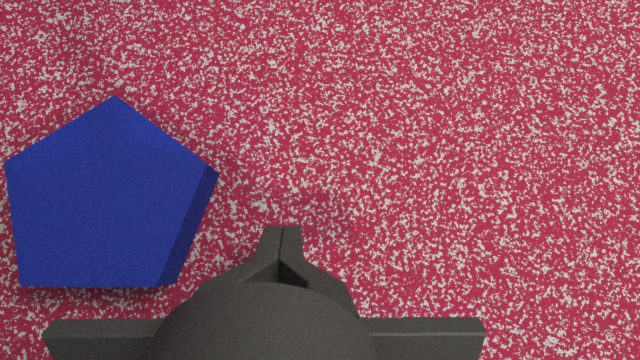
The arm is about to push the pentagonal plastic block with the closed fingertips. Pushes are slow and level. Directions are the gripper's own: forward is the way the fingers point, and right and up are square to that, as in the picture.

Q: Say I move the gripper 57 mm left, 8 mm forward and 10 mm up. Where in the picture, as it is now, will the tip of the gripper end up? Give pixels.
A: (145, 207)

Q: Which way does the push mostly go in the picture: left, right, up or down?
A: left

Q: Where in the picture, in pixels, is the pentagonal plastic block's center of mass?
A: (114, 199)

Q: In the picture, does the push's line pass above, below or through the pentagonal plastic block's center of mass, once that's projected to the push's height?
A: Through it

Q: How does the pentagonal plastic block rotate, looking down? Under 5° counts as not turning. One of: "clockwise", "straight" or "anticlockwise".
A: straight
